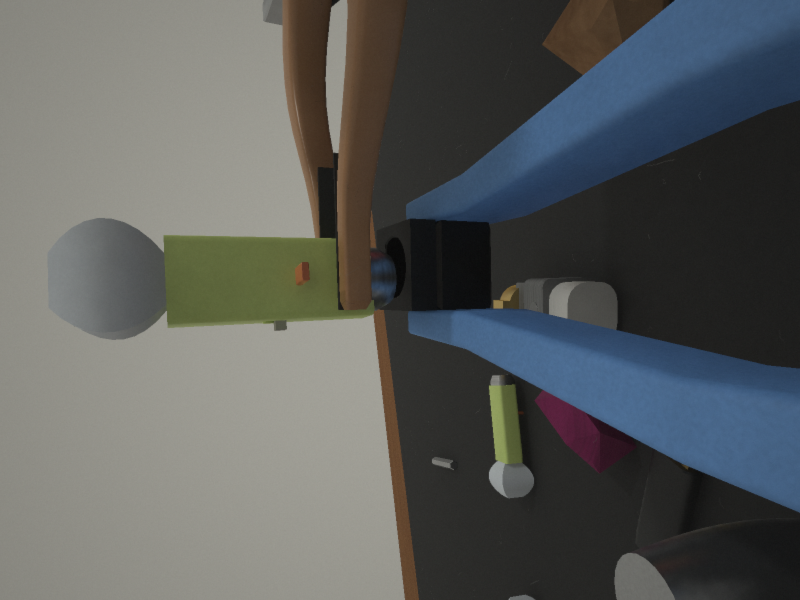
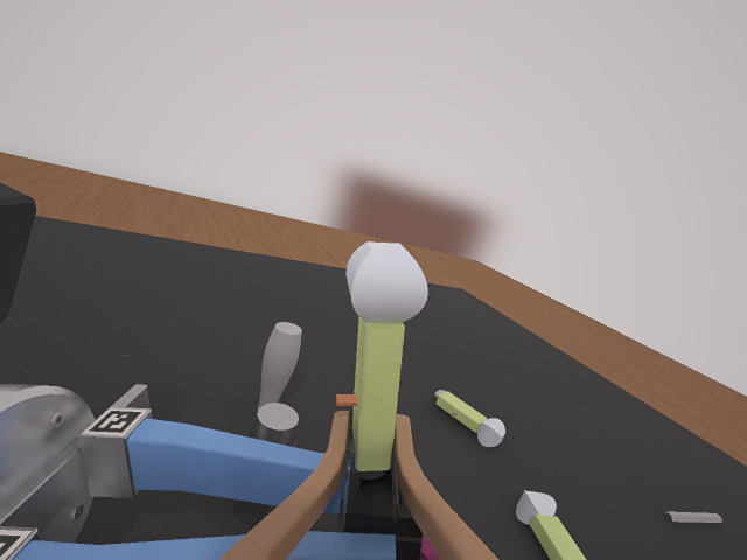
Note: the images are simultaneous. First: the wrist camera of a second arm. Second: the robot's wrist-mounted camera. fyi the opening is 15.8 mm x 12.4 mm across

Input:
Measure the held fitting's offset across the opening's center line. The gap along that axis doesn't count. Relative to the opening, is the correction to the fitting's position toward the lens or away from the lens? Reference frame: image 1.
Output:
Away from the lens
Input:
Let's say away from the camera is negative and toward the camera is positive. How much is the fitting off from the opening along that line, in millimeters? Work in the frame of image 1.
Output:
+5.6 mm
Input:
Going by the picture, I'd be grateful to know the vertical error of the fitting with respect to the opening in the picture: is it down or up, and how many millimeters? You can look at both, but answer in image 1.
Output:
Down, 2.9 mm
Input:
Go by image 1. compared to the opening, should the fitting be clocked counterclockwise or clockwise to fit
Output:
clockwise
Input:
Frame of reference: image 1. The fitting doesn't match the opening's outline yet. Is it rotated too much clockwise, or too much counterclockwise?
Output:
It's rotated too much counterclockwise.
